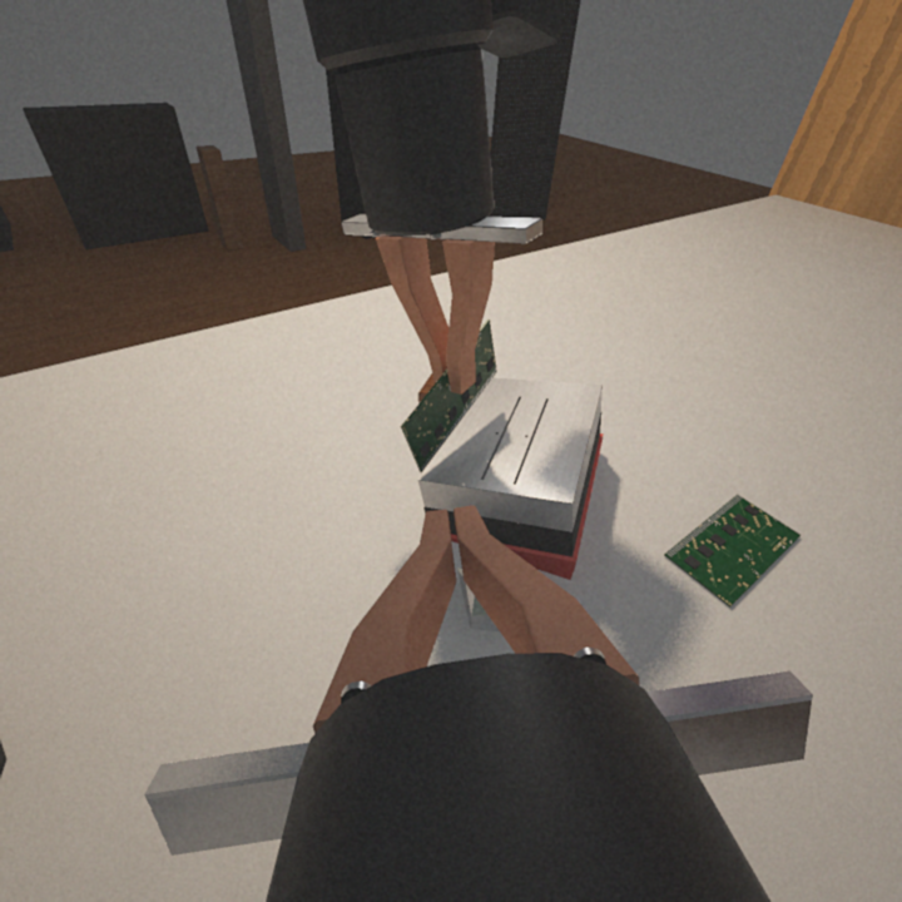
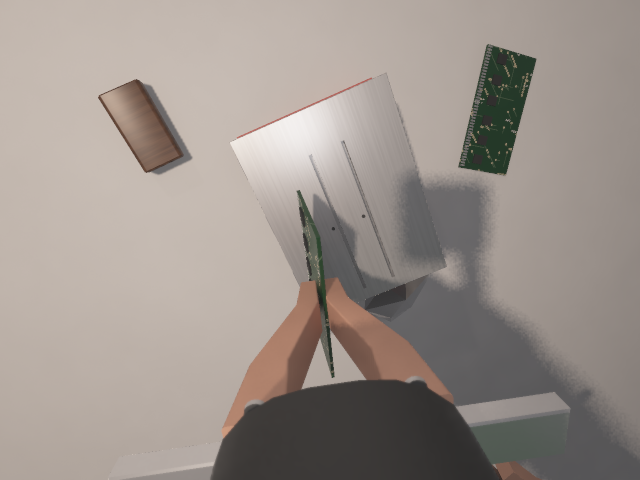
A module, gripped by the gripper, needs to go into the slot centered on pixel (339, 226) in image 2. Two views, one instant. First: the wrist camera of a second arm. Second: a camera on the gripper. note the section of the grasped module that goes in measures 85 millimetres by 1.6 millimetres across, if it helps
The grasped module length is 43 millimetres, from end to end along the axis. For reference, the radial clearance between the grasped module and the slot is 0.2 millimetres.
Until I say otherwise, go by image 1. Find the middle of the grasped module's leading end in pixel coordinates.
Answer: (460, 419)

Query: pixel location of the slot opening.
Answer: (503, 434)

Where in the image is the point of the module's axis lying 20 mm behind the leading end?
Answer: (455, 397)

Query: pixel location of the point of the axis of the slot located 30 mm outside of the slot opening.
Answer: (499, 392)

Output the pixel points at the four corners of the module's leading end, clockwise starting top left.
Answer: (493, 373), (495, 374), (423, 470), (421, 469)

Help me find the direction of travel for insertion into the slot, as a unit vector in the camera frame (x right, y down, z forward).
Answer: [0.14, 0.78, 0.61]

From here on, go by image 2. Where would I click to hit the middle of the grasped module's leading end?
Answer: (307, 261)

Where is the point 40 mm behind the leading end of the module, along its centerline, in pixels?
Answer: (325, 313)

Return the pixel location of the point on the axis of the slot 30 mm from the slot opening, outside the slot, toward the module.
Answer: (346, 243)

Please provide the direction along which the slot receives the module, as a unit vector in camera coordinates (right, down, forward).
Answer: [-0.06, -0.32, 0.95]

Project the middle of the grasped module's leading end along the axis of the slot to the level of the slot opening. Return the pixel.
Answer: (307, 252)

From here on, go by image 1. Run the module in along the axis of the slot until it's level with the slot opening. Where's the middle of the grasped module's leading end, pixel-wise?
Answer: (463, 437)

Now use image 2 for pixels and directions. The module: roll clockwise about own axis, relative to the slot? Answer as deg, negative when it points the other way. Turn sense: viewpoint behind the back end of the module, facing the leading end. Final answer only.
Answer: 15

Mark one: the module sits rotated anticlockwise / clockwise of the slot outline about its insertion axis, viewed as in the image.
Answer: clockwise

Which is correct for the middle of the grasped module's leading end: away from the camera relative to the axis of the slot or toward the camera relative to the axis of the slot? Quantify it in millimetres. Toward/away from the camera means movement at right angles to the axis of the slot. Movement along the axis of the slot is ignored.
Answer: Away, 11.4 mm

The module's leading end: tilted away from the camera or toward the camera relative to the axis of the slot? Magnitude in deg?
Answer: Toward, 15°
